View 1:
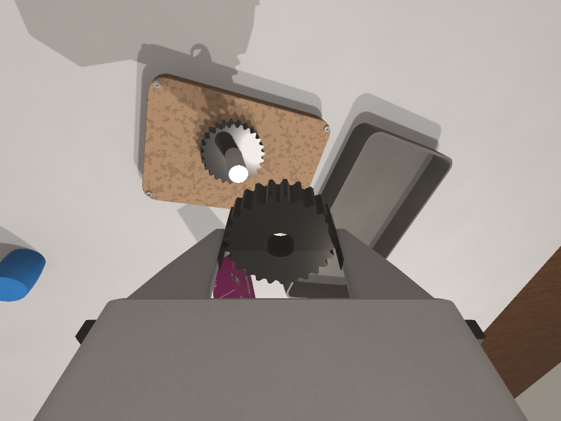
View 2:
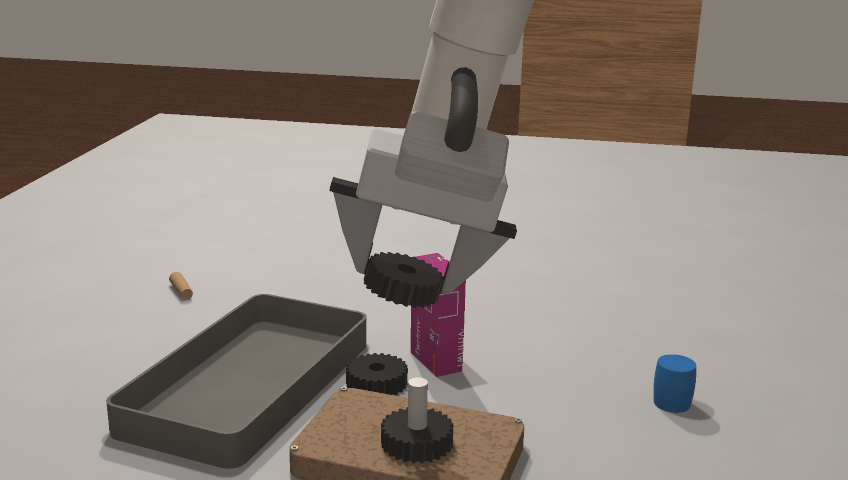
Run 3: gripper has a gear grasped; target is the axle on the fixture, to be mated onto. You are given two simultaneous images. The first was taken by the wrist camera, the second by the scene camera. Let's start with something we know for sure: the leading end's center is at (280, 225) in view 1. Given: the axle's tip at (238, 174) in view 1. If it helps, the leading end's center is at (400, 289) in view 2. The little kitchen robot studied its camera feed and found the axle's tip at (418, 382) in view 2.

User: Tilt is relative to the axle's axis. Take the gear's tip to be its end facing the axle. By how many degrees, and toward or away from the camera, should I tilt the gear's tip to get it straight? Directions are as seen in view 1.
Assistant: 3 degrees, toward the camera.
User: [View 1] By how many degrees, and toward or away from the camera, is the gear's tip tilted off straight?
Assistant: 3 degrees, away from the camera.
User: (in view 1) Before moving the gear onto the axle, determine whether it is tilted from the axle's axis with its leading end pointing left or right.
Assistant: right
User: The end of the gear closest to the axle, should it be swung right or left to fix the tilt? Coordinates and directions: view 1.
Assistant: It should be swung left.
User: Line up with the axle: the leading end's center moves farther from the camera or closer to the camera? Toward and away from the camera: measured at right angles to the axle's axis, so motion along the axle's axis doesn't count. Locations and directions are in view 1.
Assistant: farther
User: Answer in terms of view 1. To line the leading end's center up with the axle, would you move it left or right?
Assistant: left
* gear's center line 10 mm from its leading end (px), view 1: (280, 239)
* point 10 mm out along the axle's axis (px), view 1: (240, 181)
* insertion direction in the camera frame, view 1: [-0.24, -0.54, 0.80]
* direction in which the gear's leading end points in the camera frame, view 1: [0.00, -0.56, 0.83]
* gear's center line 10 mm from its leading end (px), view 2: (404, 274)
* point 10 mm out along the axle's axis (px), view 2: (418, 368)
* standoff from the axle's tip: 66 mm
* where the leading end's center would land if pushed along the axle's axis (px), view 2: (399, 385)
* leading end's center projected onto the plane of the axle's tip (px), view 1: (255, 165)
